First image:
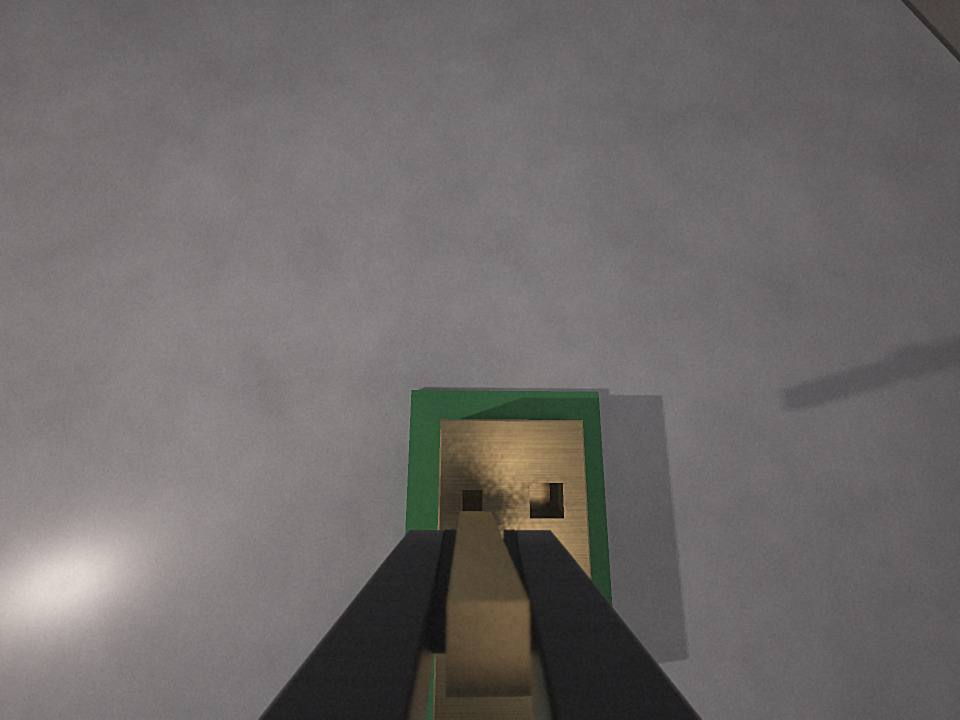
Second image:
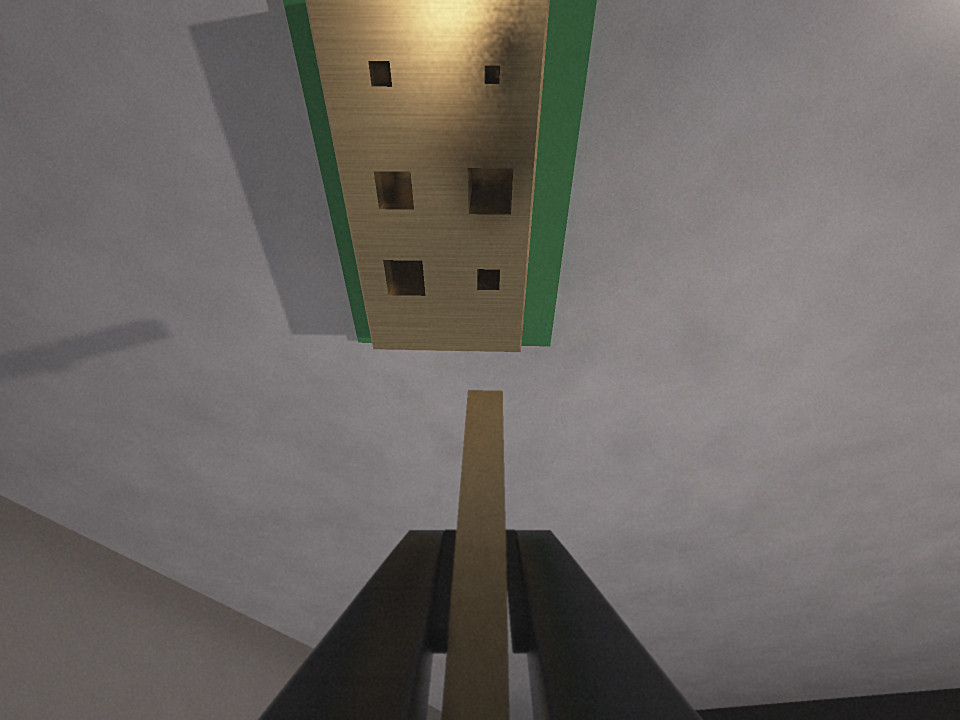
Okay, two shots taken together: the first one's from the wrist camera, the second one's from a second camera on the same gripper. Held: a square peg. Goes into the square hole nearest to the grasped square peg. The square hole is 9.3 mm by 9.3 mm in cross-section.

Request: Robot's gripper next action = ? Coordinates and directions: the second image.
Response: It's lined up and straight, so guide it straight in.
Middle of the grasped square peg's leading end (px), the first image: (475, 528)
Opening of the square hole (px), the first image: (472, 500)
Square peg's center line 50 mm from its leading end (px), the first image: (480, 580)
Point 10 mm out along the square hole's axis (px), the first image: (472, 503)
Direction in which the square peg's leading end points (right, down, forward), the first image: [-0.03, 0.23, 0.97]
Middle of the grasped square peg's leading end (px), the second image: (485, 402)
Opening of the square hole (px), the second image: (488, 279)
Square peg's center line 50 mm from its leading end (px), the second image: (479, 608)
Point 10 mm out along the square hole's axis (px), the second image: (488, 291)
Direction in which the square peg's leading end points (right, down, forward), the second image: [0.03, -0.61, 0.79]
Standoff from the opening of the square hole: 0.0725 m
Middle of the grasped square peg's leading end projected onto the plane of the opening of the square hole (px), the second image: (488, 279)
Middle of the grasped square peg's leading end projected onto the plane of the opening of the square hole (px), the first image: (472, 500)
